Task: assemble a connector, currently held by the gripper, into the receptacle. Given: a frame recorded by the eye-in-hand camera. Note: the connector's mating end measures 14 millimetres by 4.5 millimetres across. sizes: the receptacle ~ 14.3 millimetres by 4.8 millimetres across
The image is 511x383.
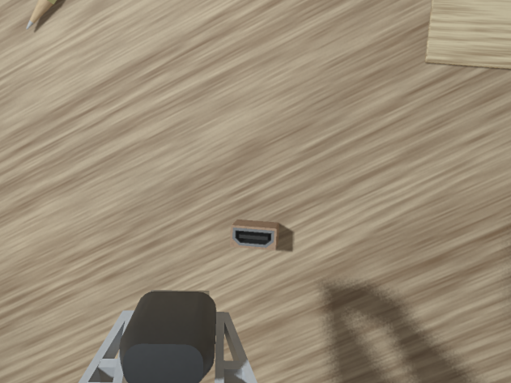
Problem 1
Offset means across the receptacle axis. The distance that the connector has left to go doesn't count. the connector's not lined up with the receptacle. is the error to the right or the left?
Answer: to the left

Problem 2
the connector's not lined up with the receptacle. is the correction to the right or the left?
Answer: to the right

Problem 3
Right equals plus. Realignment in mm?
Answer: 8.0 mm

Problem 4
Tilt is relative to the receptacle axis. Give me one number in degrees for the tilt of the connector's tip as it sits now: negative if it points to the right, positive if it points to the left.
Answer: +10°

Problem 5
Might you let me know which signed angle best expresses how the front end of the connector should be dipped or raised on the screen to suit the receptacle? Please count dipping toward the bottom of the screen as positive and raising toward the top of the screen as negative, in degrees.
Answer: +2°

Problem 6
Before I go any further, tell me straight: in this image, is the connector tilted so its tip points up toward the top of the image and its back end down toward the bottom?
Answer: Yes
